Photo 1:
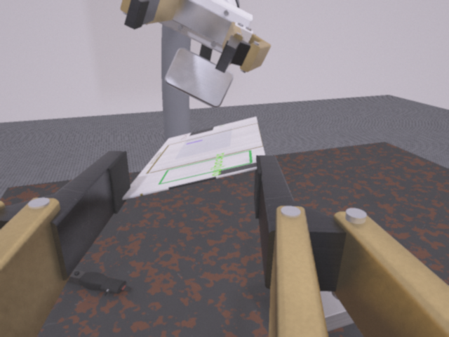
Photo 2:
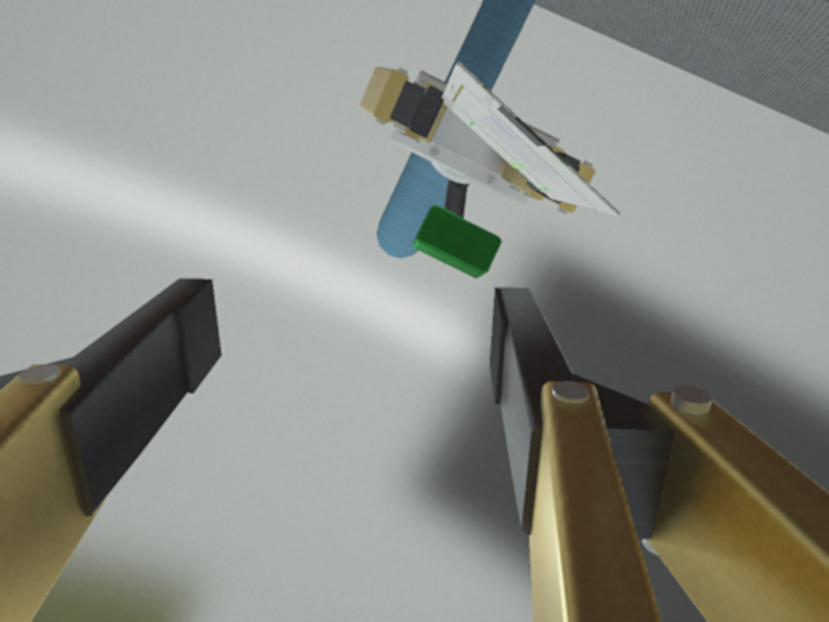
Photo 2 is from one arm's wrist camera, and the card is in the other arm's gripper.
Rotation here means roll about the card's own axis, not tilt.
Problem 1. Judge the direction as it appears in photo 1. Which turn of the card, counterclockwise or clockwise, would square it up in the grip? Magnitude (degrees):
clockwise, 16°
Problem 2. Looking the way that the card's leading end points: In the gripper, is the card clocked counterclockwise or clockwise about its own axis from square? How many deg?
counterclockwise, 16°
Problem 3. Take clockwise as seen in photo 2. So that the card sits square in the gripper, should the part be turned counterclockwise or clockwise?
counterclockwise
